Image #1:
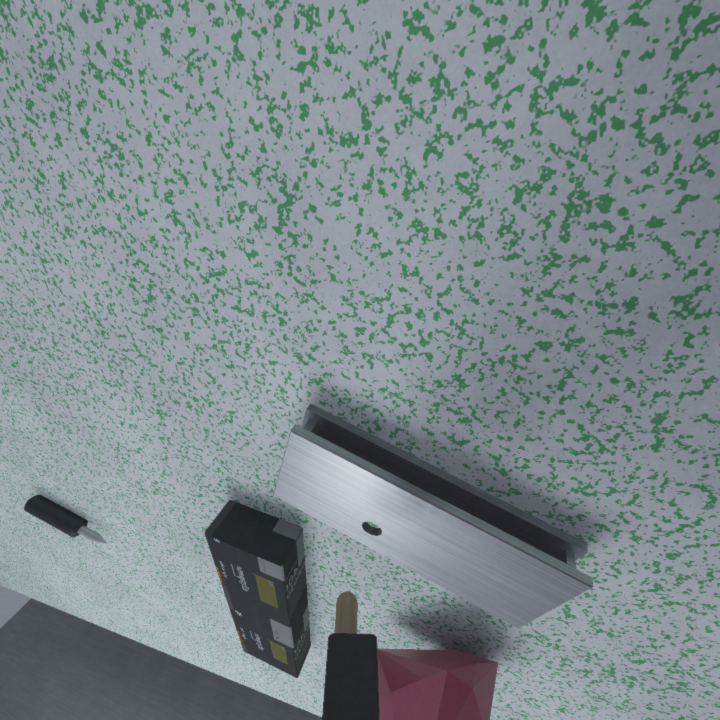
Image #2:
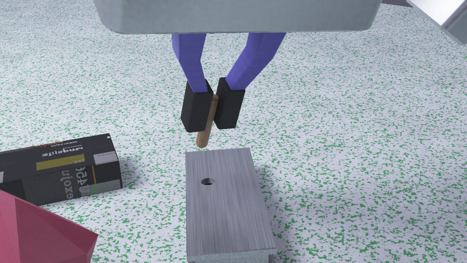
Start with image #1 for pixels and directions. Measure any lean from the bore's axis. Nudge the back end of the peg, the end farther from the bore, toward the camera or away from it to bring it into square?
Away from it
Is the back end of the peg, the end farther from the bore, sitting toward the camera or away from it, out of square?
Toward the camera
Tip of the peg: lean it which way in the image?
Right
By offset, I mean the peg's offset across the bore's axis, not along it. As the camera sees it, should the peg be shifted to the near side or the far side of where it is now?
the near side
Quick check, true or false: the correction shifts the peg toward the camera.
True
